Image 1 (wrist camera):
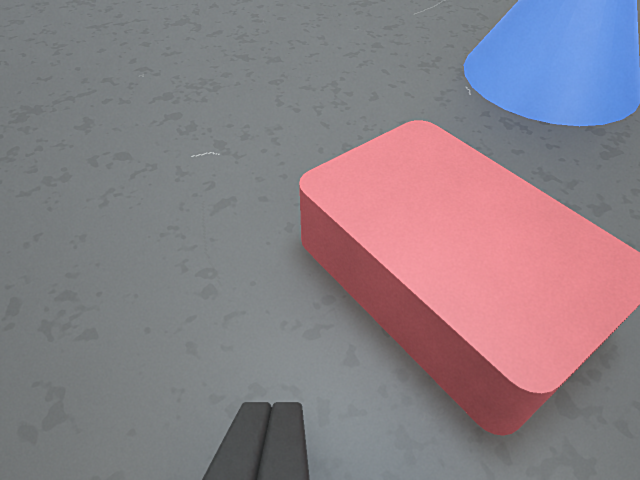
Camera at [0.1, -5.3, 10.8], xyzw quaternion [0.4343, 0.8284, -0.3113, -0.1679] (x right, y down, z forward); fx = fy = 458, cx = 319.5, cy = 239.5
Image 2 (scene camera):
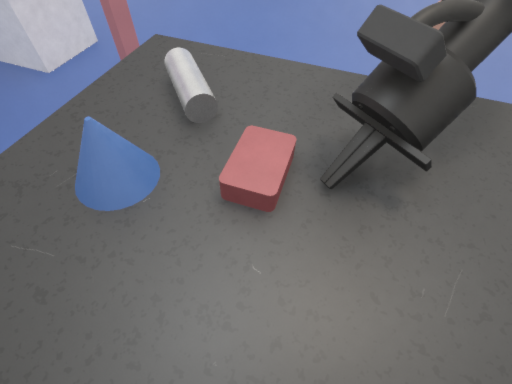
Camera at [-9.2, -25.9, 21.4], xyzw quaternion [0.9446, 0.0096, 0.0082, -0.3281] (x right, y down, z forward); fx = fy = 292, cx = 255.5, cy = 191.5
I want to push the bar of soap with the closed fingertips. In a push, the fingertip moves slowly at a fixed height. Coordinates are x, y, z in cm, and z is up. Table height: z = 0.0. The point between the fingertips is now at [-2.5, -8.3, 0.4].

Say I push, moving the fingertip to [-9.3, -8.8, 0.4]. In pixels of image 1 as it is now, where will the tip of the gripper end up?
[394, 227]

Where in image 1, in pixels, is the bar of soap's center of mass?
[453, 251]

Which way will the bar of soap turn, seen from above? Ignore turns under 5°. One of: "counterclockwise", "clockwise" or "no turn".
clockwise

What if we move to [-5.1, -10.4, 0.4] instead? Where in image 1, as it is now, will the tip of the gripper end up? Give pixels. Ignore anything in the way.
[269, 293]
